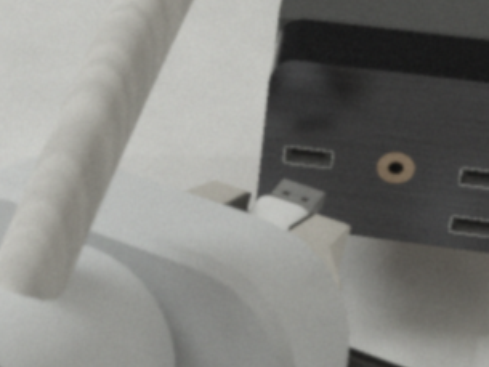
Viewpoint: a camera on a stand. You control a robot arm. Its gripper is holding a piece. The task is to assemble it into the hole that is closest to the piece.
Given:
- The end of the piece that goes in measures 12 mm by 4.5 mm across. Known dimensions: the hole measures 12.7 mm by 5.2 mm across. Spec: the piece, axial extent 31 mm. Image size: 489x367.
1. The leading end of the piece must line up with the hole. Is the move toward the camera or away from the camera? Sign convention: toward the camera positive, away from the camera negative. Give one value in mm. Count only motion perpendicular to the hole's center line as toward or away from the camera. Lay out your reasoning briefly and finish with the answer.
Tip at (303, 191), hole at (308, 157)
Gap along the axis ≈ 16.0 mm
Pushed straight in, it lands at (309, 157)
Its miss has a component of 0.0 px away from the camera
Scale that way ≈ 3.05 px/mm
Offset = 0.0 / 3.05 = 0.0 mm
=> 0.0
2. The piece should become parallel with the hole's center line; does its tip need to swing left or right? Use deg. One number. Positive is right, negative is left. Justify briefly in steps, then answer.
Tip at (303, 191)
10 mm back along its center line: (287, 211)
If it were straight, that would be at (299, 214)
The difference has a component of 12.3 px left
At about 3.87 px/mm, that's 12.3 / 3.87 = 3.2 mm
Its back end leans asin(3.2 / 10) = 19° that way, so its tip points right
=> -19
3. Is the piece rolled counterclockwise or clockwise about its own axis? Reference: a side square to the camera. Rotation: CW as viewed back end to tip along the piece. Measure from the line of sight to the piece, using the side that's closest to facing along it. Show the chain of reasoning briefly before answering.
Across its tip, its midline runs from (282, 184) to (324, 198)
Square to the camera, that would run from (285, 177) to (321, 205)
So it's rolled about 25° counterclockwise
=> Counterclockwise
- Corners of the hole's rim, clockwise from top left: (285, 146), (332, 152), (330, 167), (283, 161)
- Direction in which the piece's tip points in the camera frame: [0.50, -0.58, 0.64]
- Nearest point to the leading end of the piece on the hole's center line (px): (302, 191)
